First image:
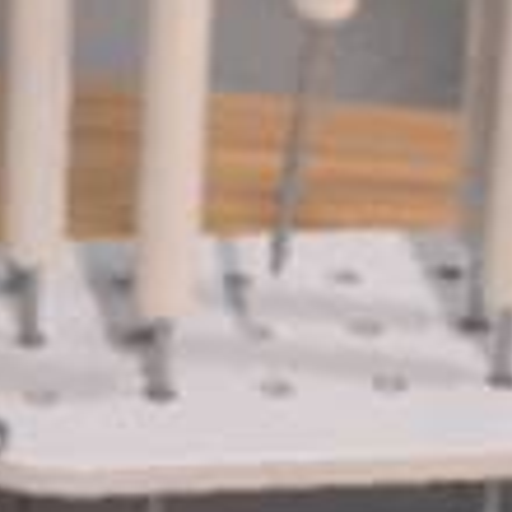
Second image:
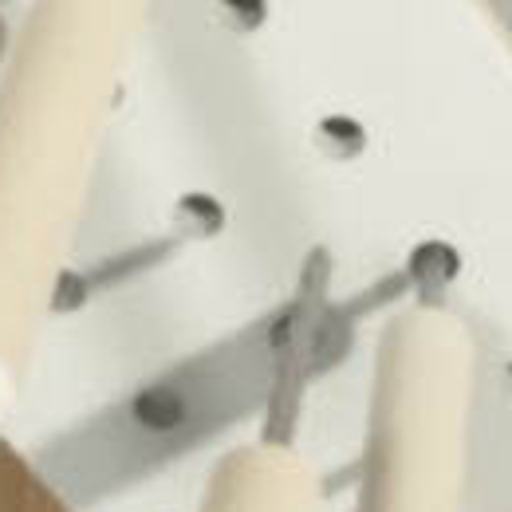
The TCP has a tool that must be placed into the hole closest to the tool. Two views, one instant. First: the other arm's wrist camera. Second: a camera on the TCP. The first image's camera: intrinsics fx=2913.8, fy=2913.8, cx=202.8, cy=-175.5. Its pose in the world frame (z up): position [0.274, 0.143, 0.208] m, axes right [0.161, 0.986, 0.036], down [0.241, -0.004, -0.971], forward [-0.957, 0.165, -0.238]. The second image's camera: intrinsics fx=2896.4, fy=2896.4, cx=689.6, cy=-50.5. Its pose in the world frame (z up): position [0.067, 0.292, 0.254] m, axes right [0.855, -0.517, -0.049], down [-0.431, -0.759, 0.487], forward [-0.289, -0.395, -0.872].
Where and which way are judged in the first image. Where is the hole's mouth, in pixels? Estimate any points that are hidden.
[275, 388]
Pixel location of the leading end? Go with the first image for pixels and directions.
[273, 281]
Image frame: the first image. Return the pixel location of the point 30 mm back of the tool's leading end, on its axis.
[315, 40]
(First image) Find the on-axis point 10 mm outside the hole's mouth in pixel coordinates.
[280, 310]
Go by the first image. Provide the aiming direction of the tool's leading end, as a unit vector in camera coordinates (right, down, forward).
[-0.15, 0.93, 0.34]
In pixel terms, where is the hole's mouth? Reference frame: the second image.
[339, 138]
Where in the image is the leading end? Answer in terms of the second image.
[323, 243]
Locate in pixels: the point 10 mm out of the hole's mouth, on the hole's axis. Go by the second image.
[327, 207]
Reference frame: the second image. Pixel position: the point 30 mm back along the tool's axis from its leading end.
[272, 455]
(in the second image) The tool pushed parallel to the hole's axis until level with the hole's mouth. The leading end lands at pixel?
[339, 150]
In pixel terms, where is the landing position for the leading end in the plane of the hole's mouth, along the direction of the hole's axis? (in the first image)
[267, 386]
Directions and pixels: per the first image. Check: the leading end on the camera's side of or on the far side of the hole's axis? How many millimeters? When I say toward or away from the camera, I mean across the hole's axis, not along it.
far side, 0.4 mm
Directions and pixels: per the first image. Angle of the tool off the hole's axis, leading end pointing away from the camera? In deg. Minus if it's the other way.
+1.5
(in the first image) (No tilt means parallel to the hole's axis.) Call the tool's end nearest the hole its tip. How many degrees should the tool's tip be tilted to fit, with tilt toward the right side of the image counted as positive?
5.7°
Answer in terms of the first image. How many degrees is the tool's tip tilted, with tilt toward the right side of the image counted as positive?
-5.7°
